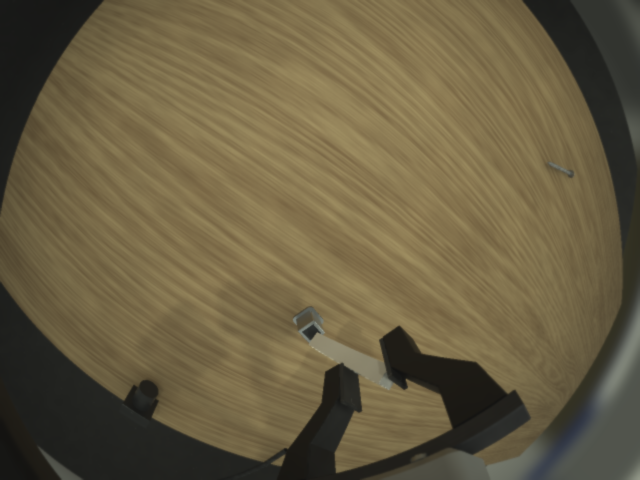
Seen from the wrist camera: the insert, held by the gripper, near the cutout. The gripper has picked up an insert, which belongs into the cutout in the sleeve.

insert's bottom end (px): [317, 341]
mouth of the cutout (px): [311, 332]
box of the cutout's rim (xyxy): [301, 324, 321, 340]
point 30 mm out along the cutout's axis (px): [319, 360]
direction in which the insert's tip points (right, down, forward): [-0.50, 0.09, 0.86]
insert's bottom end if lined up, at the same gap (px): [315, 345]
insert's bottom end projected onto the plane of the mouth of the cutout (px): [313, 329]
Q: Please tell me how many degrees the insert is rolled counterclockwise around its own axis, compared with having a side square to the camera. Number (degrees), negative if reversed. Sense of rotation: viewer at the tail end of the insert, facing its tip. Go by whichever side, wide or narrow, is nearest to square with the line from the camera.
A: -6
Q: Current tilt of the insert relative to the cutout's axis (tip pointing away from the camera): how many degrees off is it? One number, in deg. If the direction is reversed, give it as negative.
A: 10
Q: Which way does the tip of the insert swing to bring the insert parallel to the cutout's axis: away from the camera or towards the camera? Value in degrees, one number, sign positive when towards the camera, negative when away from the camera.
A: 10
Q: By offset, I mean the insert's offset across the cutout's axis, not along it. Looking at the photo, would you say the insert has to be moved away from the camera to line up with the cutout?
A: Yes
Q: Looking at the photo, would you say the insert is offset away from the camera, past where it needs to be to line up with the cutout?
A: No
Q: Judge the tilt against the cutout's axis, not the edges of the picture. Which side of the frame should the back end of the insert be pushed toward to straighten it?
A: Left
